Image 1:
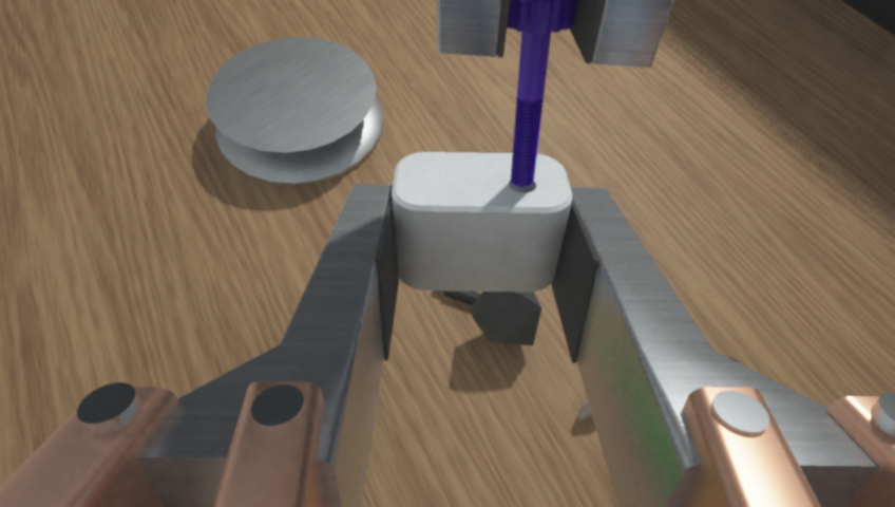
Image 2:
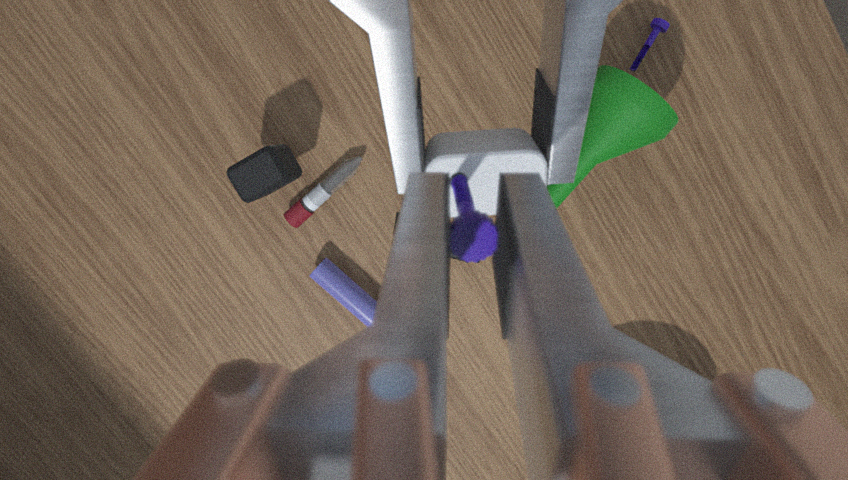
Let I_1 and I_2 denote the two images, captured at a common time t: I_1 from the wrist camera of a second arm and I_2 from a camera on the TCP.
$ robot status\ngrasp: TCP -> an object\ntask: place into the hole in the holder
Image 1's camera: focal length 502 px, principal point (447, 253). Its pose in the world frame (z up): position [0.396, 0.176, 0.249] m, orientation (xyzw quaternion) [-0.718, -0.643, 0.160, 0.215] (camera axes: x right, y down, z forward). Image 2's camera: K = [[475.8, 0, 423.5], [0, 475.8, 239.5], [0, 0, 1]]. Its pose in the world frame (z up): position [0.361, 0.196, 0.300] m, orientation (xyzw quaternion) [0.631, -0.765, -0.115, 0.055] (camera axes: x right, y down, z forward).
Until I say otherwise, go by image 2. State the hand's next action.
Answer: Swing the object's tail end 2.0° left, pivoting on its tip. Then slide it straight in.
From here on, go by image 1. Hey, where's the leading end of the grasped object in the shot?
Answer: (522, 180)
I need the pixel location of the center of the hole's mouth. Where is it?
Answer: (522, 184)
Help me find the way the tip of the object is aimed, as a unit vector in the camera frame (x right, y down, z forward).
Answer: [0.02, 0.73, 0.69]
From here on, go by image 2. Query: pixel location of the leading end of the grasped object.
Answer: (459, 182)
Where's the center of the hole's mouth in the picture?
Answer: (458, 181)
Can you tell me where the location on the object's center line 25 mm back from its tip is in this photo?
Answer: (471, 231)
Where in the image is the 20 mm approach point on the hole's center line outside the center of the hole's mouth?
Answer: (464, 218)
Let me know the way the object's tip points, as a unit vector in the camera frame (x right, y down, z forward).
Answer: [-0.03, -0.49, 0.87]
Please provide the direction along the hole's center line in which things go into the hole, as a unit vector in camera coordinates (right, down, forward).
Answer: [0.01, -0.49, 0.87]
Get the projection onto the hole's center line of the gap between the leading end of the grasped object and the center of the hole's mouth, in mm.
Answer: 0.7 mm
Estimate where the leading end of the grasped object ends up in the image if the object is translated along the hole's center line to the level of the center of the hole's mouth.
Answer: (459, 181)
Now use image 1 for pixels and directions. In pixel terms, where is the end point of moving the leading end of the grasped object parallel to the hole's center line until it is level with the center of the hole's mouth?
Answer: (521, 184)
